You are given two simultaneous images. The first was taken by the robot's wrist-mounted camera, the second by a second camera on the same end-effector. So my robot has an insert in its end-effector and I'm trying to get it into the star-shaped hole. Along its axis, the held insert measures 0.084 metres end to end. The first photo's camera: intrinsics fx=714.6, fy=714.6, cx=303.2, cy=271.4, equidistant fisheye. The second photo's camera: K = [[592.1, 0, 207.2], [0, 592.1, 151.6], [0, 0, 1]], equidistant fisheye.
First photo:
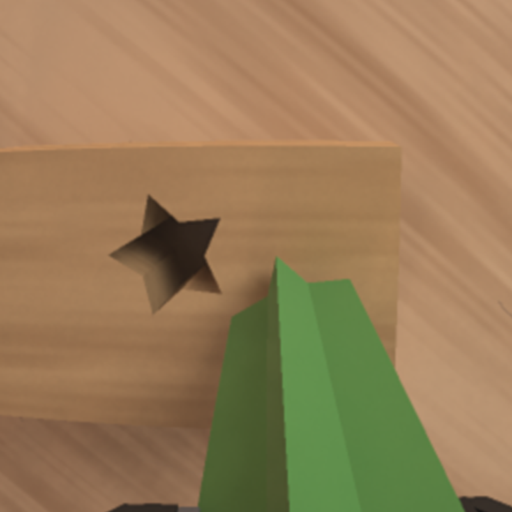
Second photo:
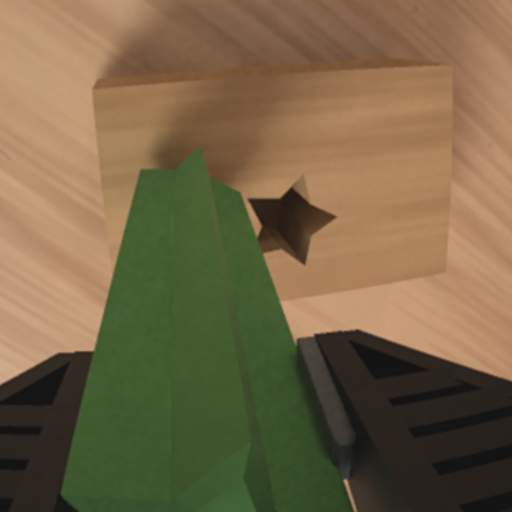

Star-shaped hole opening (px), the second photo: (289, 222)
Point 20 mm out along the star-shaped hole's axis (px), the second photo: (320, 258)

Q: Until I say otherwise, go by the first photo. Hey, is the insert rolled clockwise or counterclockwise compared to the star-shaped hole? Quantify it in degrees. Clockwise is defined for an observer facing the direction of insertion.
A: 0°
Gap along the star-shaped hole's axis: 2.0 mm
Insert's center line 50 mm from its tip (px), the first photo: (316, 459)

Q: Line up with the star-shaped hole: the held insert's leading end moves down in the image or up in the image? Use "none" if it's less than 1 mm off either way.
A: Up

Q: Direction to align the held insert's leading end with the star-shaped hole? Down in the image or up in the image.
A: Up
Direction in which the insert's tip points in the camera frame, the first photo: [-0.05, -0.21, 0.98]
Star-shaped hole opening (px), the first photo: (169, 255)
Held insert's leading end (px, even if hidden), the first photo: (296, 314)
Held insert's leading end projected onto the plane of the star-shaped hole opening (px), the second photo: (185, 191)
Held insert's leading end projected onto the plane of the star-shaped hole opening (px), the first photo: (297, 311)
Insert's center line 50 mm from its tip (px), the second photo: (192, 318)

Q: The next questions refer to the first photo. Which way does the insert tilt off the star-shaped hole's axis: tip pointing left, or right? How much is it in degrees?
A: Left, 6°

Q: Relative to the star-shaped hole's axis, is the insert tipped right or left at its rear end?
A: Right
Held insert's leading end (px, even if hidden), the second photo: (186, 194)
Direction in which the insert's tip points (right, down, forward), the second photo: [-0.05, -0.21, 0.98]
